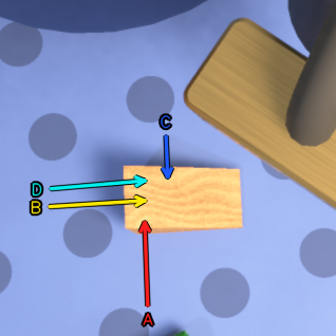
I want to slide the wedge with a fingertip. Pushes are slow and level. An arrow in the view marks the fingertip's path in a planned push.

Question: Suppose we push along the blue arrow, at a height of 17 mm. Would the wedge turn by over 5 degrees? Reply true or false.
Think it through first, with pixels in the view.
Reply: The push goes from (166, 136) to (167, 176).
In the view, it goes mostly down.
The center of mass is at (171, 200).
The push's line passes through the center of mass.
Pushing down, through the center of mass, slides it with almost no turn.
Answer: false
